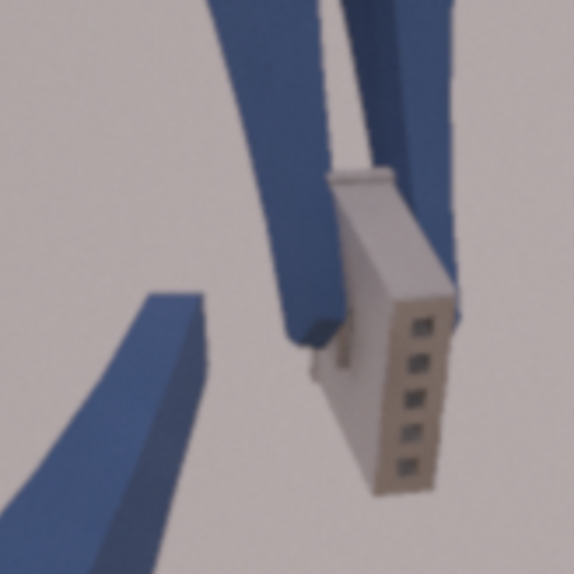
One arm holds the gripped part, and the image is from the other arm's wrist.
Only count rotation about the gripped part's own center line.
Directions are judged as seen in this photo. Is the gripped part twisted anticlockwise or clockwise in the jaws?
anticlockwise
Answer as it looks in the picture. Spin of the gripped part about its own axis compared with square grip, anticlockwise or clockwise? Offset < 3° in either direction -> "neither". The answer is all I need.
anticlockwise
